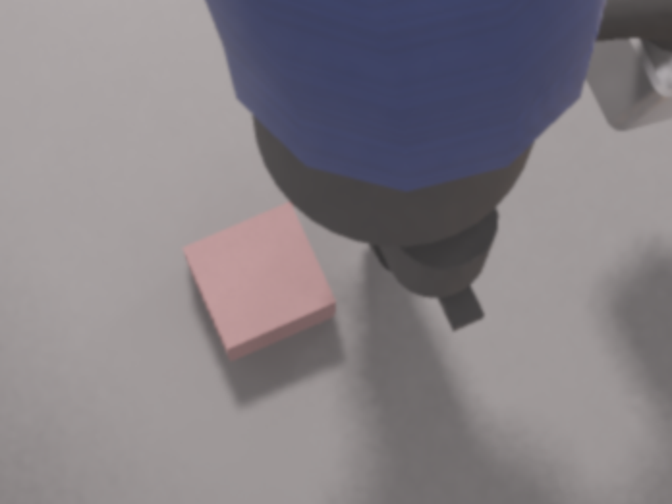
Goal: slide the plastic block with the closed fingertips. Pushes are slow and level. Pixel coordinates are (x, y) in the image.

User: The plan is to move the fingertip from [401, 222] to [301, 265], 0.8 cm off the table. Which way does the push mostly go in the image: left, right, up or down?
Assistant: left

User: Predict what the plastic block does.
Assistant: It slides along with almost no turn.
